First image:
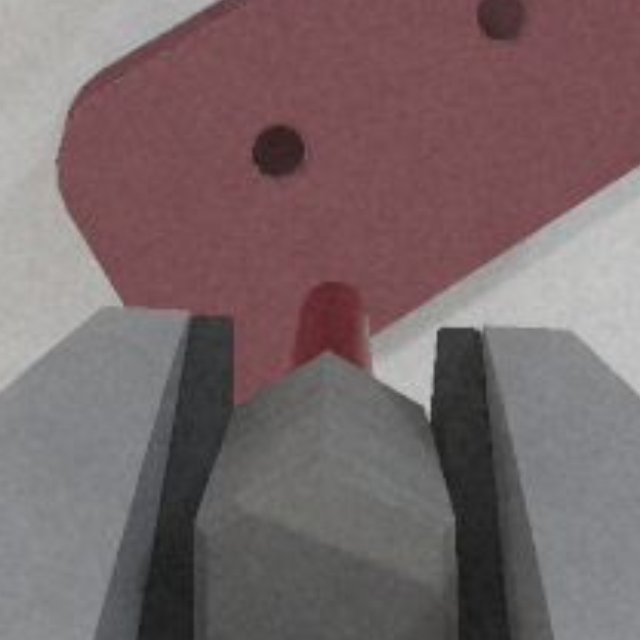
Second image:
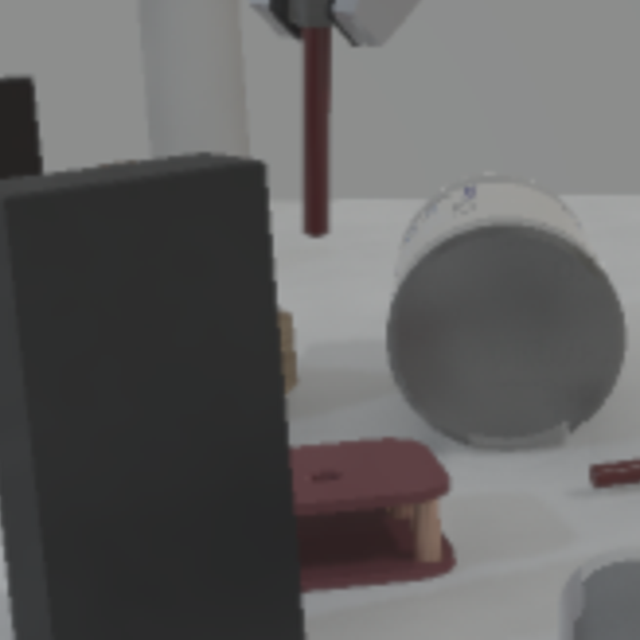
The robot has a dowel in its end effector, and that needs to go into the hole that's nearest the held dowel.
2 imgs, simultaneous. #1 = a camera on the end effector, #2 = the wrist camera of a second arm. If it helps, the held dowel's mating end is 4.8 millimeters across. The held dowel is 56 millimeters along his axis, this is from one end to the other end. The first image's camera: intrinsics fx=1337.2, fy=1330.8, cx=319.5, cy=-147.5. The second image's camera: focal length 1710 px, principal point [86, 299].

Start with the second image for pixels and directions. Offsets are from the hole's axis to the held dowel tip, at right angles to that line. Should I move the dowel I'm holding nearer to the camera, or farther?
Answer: I should move it nearer.
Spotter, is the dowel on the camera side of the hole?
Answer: No
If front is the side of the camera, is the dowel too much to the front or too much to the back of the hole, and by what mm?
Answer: Too much to the back, 1 mm.
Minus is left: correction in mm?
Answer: -2 mm
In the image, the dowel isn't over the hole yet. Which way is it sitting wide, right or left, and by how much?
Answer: Right, 2 mm
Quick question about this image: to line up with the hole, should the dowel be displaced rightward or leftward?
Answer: It should be displaced leftward.
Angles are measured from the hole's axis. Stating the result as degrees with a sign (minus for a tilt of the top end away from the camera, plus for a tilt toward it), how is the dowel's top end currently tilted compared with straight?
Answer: +13°
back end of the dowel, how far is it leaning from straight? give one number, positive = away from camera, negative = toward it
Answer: -13°
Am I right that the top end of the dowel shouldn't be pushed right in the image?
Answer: Yes
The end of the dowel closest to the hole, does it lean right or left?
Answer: It leans left.
